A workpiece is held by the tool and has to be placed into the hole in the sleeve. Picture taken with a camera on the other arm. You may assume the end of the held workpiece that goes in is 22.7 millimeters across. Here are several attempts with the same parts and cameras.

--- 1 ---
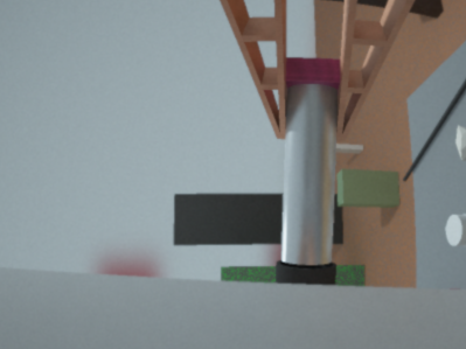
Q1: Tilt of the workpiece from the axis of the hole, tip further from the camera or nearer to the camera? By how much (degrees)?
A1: 0°
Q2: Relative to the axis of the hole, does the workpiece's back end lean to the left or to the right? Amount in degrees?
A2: 0°
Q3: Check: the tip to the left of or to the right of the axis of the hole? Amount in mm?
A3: 0.0 mm
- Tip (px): [306, 260]

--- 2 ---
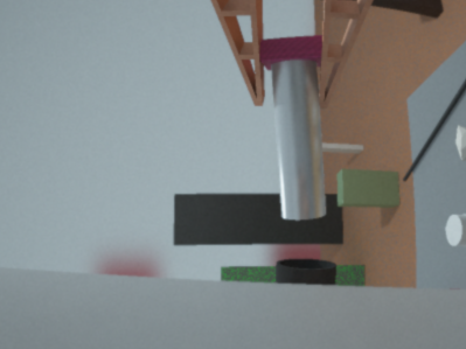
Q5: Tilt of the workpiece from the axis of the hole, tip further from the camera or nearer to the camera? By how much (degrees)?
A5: 9° further
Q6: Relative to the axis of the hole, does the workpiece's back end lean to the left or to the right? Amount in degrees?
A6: 6° left
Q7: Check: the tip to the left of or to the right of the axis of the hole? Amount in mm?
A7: 2.0 mm left
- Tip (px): [304, 214]

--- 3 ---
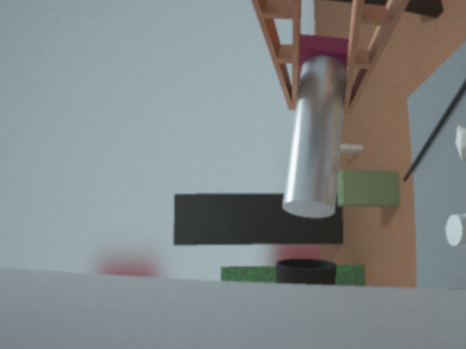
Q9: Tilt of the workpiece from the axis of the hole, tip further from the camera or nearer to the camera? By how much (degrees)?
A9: 21° nearer
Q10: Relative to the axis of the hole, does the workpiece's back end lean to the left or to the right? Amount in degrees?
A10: 4° right
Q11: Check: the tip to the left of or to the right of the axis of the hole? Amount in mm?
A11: 0.1 mm right
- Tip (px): [308, 209]

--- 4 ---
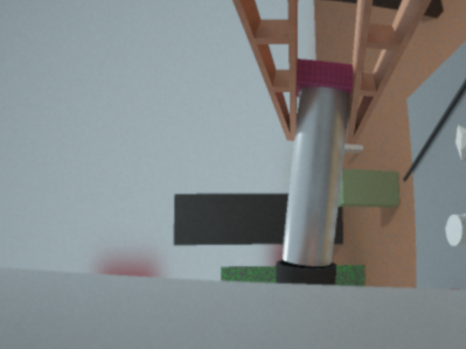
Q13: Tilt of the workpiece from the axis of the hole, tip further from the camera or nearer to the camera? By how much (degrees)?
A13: 2° further
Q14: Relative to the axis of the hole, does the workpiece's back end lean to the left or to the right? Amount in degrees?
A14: 4° right
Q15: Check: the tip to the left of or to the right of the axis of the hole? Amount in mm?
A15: 0.2 mm right
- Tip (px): [306, 260]

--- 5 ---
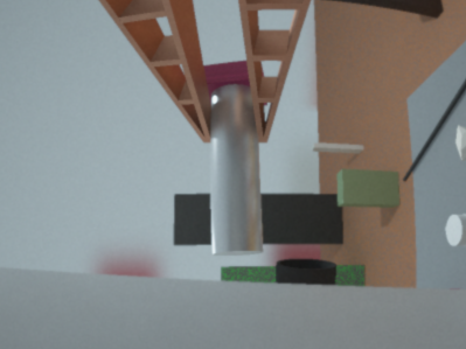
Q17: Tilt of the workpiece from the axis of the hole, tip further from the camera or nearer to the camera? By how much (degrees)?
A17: 14° nearer
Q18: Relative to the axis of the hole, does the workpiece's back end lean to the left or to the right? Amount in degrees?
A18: 4° left
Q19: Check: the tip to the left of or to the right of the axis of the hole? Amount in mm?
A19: 31.0 mm left
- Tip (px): [237, 253]

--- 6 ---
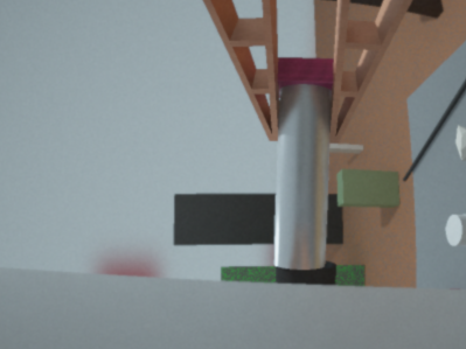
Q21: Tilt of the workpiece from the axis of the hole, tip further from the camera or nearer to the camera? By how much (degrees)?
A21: 0°
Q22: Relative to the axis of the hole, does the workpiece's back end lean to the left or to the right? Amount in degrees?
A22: 0°
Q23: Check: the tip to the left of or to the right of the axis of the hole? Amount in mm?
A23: 3.1 mm left
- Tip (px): [299, 264]

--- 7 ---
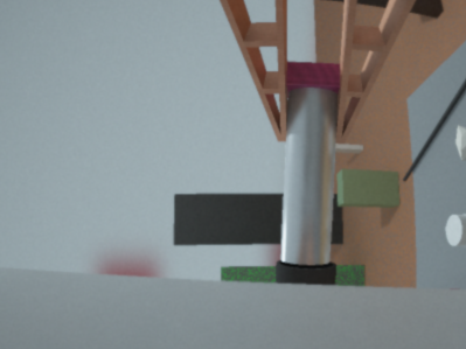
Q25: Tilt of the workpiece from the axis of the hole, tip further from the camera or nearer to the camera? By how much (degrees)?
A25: 0°
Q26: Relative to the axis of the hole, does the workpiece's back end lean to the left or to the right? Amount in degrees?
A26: 1° right
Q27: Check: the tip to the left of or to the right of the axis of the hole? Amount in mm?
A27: 0.5 mm left
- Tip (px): [305, 260]

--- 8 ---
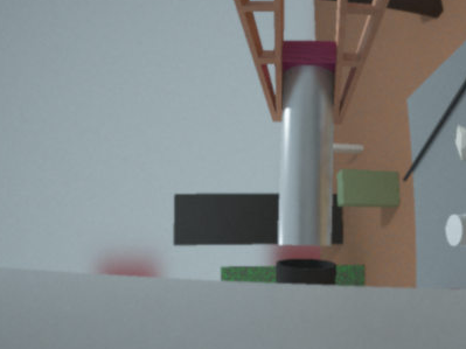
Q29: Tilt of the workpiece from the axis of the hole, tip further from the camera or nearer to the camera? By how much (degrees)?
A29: 7° nearer
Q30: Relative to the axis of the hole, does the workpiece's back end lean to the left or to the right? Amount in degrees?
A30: 1° left
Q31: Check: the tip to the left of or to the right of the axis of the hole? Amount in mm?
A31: 1.1 mm left
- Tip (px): [304, 244]
